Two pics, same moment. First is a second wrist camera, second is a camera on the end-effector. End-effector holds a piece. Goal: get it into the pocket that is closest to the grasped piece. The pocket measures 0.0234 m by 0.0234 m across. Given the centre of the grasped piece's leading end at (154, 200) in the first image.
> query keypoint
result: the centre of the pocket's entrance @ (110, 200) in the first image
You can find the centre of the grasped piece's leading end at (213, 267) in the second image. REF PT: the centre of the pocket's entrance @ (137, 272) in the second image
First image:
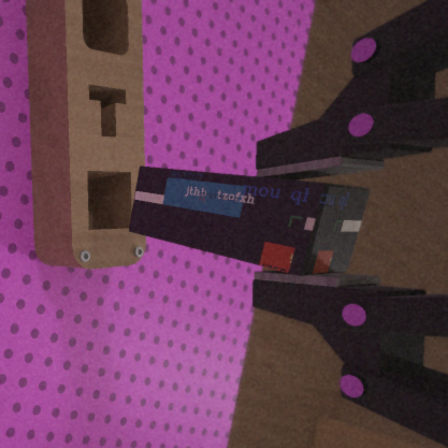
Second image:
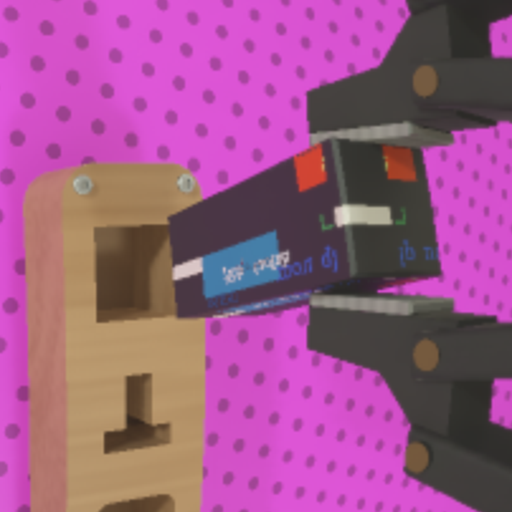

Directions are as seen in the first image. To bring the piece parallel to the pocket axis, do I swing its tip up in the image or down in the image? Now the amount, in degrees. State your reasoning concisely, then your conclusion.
Tip at (154, 200)
50 mm back along its center line: (310, 226)
If it were straight, that would be at (314, 184)
The difference has a component of 41.6 px down in the image
At about 3.98 px/mm, that's 41.6 / 3.98 = 10.5 mm
Its rear end leans asin(10.5 / 50) = 12° that way, so its tip points up in the image
Final answer: Down, 12°
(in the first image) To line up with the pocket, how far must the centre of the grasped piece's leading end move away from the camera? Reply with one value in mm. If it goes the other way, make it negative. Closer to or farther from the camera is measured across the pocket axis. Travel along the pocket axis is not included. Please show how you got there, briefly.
The first image: tip at (154, 200), pocket at (110, 200)
The second image: tip at (213, 267), pocket at (137, 272)
Let g be the gap along the axis, d the offset away from the first image's camera, and s the offset downward in the first image
s ≈ 1.7 mm
In the first image it looks 14.9 mm out along the axis: 0.69 g + 0.73 d = 14.9
In the second image it looks 16.8 mm out along the axis: 0.48 g - 0.86 d - 0.18 s = 16.8
Solving: g = 26.8 mm, d = -4.9 mm
Final answer: 4.9
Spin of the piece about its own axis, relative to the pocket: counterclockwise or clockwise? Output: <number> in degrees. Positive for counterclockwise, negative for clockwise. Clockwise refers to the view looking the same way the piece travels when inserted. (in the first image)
-3
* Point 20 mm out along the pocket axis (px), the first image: (149, 196)
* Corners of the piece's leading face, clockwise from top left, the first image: (139, 168), (180, 172), (169, 229), (128, 228)
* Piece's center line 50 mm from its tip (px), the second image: (367, 216)
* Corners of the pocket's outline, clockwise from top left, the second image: (93, 226), (176, 223), (178, 316), (96, 323)
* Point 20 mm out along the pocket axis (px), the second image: (179, 276)
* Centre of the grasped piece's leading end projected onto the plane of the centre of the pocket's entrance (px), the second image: (153, 263)
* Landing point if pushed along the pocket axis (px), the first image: (101, 205)
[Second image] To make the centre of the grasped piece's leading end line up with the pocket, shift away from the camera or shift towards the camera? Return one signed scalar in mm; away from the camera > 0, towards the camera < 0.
-4.4
